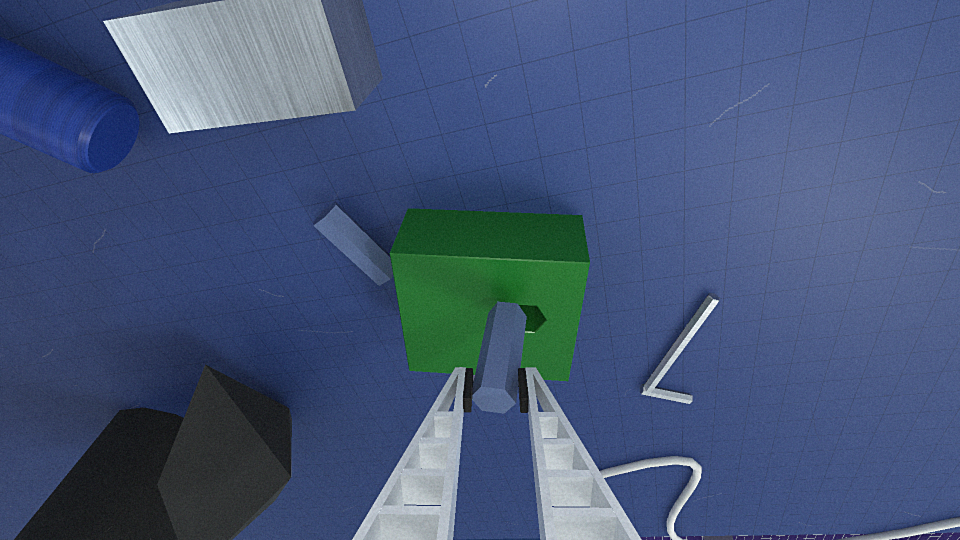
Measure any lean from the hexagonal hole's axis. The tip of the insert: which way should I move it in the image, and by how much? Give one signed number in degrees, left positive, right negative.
4°
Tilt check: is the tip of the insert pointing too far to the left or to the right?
right
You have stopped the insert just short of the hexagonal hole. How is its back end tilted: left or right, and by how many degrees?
Left, 4°
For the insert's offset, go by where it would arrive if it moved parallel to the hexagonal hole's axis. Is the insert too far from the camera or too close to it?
Too close to the camera, by 8 mm.
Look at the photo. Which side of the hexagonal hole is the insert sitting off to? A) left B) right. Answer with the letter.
A
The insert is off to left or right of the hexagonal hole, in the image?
Left
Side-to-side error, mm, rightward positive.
-7 mm
